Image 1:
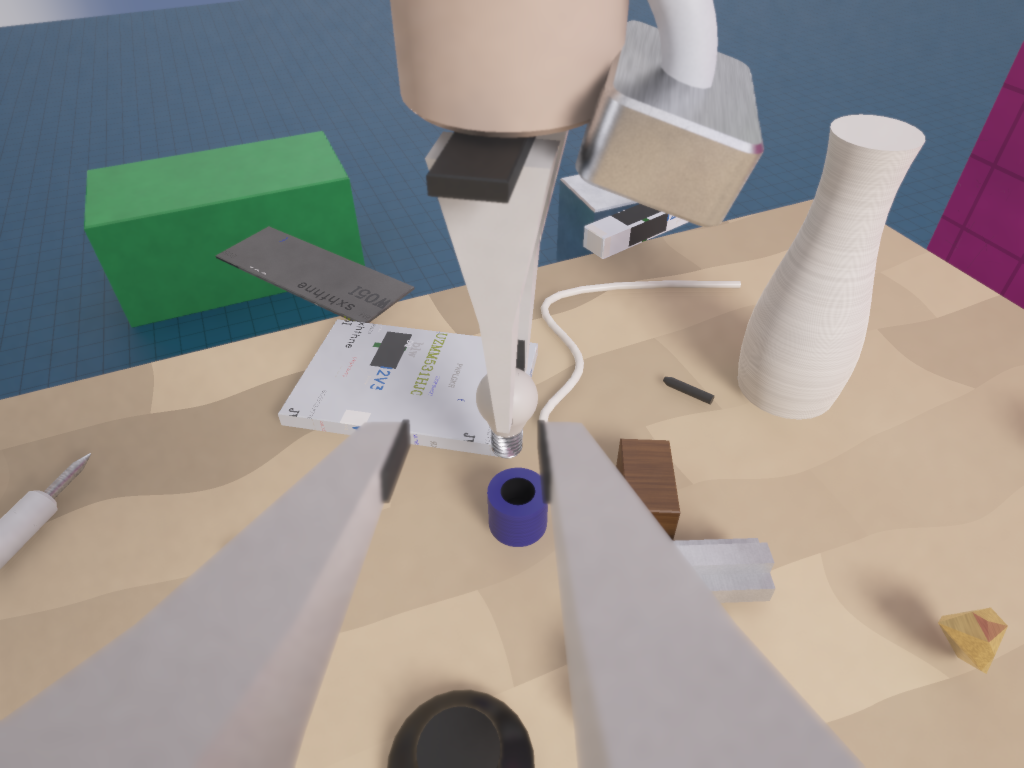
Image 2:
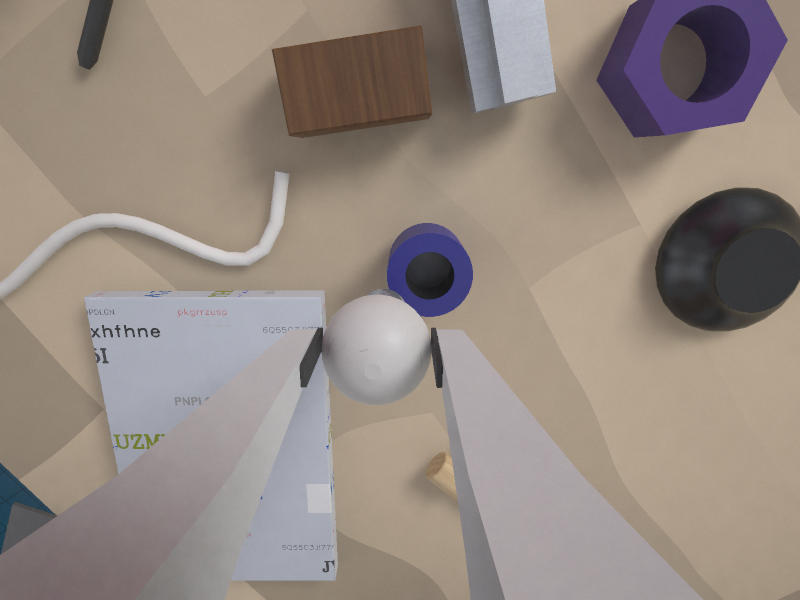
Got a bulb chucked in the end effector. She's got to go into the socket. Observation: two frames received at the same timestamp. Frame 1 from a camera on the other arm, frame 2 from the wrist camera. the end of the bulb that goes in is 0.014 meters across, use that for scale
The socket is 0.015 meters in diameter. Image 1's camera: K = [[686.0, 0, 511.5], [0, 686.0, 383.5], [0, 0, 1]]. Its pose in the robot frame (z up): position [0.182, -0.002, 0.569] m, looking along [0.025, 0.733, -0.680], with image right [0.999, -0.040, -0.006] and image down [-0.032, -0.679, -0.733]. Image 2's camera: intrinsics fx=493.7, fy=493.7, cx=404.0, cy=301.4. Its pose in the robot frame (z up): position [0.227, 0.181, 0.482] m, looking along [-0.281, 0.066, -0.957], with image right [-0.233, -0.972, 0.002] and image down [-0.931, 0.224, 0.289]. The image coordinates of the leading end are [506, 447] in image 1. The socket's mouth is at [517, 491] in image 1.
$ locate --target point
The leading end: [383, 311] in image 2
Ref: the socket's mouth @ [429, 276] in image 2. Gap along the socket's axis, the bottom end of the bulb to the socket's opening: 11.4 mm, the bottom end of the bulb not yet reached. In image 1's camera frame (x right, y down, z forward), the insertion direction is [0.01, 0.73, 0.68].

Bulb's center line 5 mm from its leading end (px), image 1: [506, 439]
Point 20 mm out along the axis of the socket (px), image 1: [517, 460]
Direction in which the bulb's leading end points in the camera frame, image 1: [-0.01, 0.74, 0.67]
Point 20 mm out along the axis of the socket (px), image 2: [433, 293]
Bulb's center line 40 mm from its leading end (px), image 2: [373, 367]
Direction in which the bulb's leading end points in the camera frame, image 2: [0.01, -0.28, 0.96]
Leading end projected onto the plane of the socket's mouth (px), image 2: [385, 299]
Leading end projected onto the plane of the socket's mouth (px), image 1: [507, 464]

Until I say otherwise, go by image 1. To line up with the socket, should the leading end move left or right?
Right

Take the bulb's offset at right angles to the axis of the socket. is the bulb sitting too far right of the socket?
no

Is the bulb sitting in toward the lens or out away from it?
out

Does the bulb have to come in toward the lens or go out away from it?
in

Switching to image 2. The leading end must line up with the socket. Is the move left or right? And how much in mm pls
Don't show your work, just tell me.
Right, 14 mm
